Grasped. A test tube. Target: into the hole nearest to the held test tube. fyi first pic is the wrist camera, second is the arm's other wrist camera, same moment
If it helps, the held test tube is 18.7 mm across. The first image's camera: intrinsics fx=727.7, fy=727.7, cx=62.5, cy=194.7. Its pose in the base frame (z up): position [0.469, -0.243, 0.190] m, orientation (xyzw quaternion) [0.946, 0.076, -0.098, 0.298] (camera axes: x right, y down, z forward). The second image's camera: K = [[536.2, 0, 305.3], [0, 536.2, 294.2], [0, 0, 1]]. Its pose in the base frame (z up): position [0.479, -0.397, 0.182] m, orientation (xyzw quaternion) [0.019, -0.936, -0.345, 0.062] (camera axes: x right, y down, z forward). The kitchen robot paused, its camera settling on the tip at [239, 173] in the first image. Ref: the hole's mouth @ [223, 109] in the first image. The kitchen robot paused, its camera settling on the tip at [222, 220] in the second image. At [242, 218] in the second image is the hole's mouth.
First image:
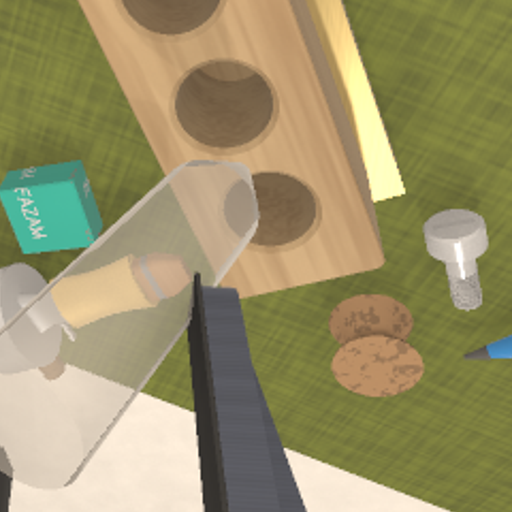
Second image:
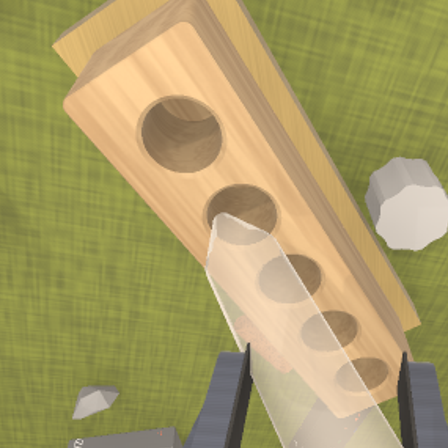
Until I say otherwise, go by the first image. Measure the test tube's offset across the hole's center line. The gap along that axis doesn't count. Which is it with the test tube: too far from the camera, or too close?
Too far from the camera, 7.8 mm.

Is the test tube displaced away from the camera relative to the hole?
Yes

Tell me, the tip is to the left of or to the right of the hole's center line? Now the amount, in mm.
Right, 4.4 mm

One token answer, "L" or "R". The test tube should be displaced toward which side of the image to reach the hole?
L

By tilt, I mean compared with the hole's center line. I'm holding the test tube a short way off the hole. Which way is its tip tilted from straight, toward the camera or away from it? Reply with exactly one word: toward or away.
away

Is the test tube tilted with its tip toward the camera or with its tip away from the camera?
It's tilted 7.0° with its tip away from the camera.

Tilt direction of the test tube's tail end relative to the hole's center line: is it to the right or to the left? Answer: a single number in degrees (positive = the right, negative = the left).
-17.6

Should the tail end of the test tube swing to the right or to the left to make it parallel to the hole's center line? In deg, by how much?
Right, 17.6°
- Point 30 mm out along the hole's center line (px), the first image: [213, 187]
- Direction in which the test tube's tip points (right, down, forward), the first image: [0.52, -0.40, 0.76]
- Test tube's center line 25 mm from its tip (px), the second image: [255, 283]
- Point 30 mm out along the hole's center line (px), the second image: [244, 285]
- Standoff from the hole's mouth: 12.1 mm
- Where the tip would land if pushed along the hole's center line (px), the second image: [222, 196]
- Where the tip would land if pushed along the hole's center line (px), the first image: [241, 143]

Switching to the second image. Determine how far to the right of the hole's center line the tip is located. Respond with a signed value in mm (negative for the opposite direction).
-5.4

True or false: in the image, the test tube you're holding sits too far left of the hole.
True
